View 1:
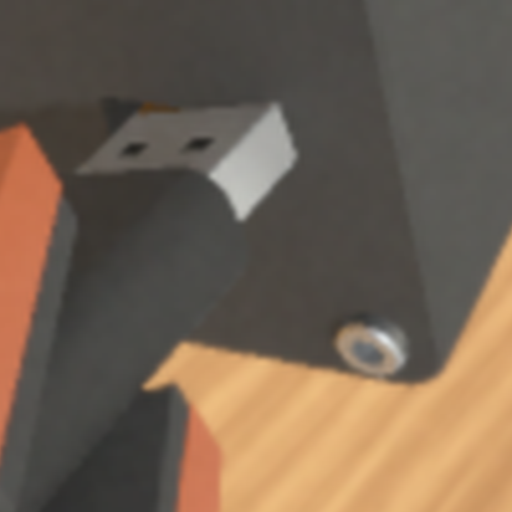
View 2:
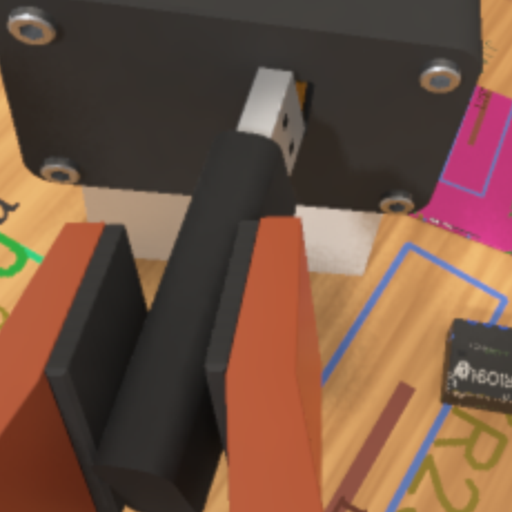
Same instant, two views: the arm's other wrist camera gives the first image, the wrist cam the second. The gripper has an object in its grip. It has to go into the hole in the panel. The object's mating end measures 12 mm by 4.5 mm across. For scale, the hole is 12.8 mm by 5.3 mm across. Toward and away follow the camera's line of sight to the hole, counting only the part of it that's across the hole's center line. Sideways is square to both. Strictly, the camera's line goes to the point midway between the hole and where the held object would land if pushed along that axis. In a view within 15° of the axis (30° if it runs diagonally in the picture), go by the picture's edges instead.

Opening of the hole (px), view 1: [184, 135]
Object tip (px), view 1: [215, 135]
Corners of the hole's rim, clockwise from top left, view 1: [97, 95], [258, 119], [272, 176], [115, 150]
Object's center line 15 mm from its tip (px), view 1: [106, 248]
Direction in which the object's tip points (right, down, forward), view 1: [0.36, -0.51, 0.78]
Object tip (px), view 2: [282, 98]
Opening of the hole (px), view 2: [290, 108]
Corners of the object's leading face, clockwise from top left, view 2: [258, 66], [293, 70], [305, 129], [273, 124]
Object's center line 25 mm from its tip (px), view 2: [228, 261]
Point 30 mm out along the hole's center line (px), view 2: [276, 311]
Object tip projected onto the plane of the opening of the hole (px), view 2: [283, 93]
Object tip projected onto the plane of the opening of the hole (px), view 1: [220, 128]

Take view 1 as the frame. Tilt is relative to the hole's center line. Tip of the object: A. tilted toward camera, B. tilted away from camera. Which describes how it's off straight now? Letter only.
B

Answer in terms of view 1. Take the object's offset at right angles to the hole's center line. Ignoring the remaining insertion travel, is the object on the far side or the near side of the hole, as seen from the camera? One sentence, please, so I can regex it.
It is on the near side.

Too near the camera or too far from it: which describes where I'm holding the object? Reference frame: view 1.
Too near the camera.

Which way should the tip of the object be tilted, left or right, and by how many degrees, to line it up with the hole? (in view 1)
Left, 6.9 degrees

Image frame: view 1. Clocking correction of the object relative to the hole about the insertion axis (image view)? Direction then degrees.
CW 13.4 deg

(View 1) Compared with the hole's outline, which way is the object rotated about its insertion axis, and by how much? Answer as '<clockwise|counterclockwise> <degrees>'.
counterclockwise 13.4

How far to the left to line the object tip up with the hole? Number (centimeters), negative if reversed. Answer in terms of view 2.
-0.11

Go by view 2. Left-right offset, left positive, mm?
1.1 mm

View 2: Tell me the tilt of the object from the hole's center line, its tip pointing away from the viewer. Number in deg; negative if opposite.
0.4
